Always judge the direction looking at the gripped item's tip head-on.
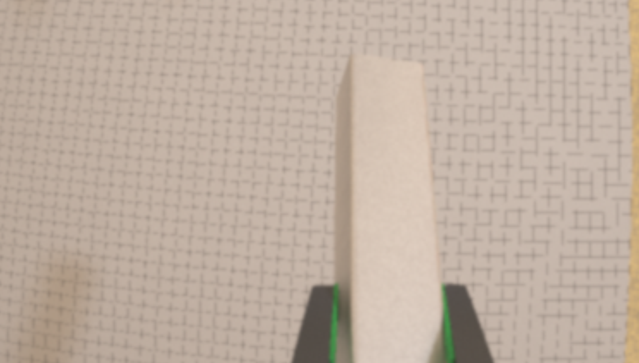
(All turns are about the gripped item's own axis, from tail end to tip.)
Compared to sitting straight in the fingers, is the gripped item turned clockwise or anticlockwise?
Anticlockwise
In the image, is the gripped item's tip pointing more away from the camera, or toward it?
Away
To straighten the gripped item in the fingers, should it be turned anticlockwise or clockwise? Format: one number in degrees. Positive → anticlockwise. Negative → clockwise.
-14
